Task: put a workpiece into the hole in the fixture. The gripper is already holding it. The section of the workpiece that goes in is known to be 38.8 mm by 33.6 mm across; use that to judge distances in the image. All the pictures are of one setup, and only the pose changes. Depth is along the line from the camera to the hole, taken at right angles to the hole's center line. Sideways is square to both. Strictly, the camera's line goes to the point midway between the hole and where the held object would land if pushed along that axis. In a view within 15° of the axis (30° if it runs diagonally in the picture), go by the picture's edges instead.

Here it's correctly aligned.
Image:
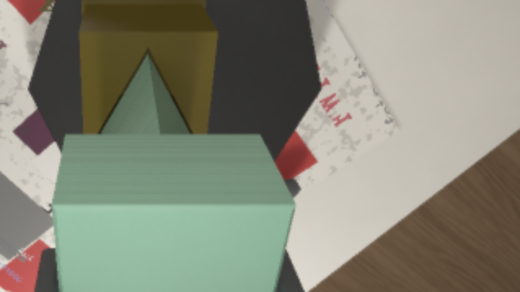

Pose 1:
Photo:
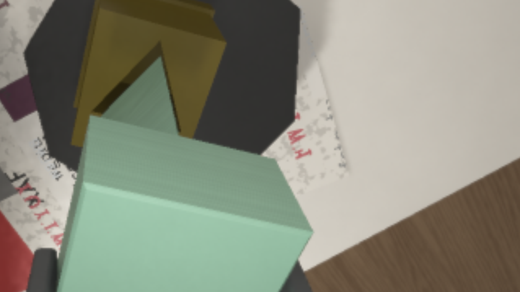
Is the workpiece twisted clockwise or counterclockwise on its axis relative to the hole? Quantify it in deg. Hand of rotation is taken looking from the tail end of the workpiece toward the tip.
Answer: 0.0°

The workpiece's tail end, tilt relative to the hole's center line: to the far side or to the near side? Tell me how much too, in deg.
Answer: 0.0°

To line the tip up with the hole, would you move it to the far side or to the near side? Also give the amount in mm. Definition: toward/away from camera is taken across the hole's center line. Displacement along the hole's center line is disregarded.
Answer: 1 mm to the near side

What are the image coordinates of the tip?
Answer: (145, 107)

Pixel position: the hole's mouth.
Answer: (144, 96)

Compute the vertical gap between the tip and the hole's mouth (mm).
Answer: 12

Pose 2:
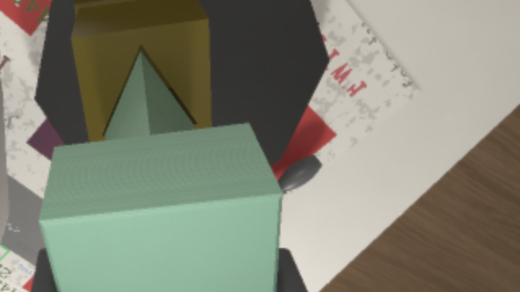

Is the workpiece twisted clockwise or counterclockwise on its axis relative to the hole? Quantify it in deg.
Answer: 0.0°

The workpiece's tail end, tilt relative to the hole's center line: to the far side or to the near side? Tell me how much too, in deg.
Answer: 0.4° to the far side

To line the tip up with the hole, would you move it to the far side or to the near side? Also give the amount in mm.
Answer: 0 mm

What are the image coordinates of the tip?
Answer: (146, 104)

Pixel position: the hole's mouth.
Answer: (146, 103)

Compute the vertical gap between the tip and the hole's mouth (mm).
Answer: 2

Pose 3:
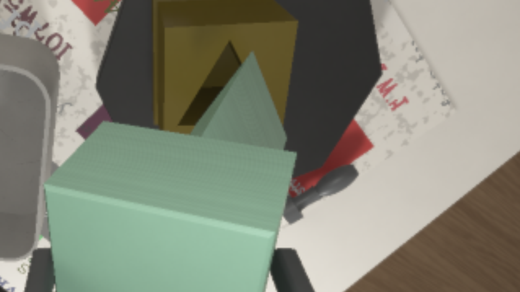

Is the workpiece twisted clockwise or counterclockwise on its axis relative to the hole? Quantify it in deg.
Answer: 2.8° clockwise

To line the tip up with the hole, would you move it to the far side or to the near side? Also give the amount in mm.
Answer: 1 mm to the far side

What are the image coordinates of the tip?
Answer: (244, 105)

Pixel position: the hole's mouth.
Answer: (225, 97)

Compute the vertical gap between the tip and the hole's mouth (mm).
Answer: 19

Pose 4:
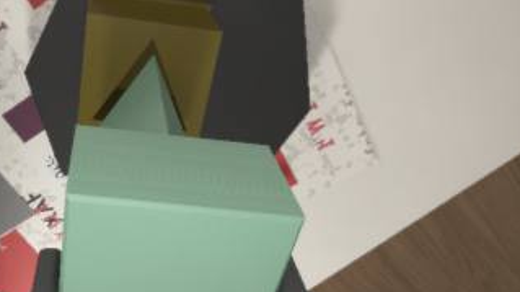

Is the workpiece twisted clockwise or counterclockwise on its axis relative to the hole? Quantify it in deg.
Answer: 0.7° counterclockwise

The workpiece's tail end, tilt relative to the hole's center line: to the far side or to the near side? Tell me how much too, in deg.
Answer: 2.3° to the far side

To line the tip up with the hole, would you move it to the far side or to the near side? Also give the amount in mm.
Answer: 3 mm to the near side

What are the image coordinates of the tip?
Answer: (145, 107)

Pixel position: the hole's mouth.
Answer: (143, 98)

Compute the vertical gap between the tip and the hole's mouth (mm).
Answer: 4

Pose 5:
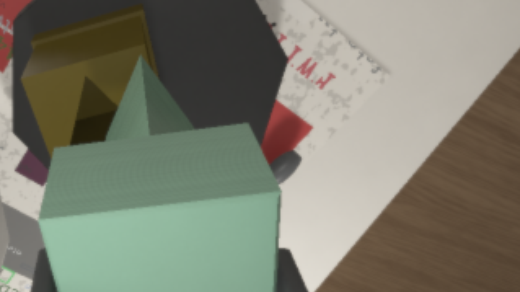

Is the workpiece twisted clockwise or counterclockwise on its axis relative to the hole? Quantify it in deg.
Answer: 7.1° clockwise

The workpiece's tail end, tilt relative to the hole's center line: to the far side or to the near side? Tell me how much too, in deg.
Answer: 0.0°

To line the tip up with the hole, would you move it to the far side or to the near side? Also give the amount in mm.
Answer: 12 mm to the far side

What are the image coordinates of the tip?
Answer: (146, 107)

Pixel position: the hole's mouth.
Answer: (101, 128)

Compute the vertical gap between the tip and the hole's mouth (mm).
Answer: 8

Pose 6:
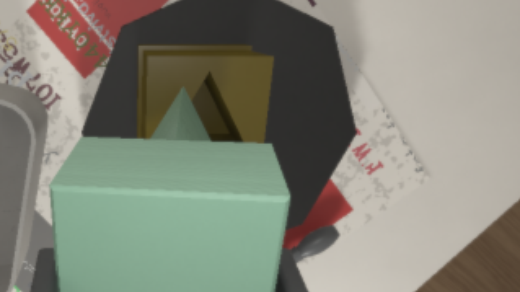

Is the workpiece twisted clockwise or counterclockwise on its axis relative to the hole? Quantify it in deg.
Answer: 0.0°

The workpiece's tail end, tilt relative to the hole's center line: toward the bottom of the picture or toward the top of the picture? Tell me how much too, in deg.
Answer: 5.4° down

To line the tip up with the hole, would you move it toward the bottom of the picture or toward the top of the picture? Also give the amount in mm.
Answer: 2 mm up

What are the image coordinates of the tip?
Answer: (180, 137)

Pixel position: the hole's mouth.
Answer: (205, 128)

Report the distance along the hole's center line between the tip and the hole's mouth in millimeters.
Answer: Can't tell exactly when looking along the axis: probably 5 to 32 mm. A look from the side would settle it.

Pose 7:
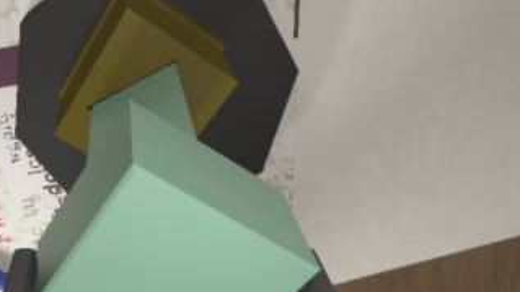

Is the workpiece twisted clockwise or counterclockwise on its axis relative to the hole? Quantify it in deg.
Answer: 0.0°

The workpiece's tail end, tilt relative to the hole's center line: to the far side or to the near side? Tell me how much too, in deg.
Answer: 0.0°

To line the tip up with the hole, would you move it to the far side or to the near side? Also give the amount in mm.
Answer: 1 mm to the far side

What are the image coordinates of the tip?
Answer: (144, 107)

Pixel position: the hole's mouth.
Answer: (143, 109)

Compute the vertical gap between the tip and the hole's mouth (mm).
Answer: 0
